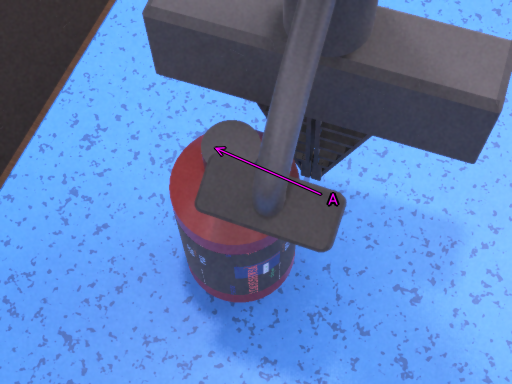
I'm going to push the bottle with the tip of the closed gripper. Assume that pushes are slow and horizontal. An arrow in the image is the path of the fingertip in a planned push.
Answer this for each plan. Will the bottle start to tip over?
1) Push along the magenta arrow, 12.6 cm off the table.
Yes.
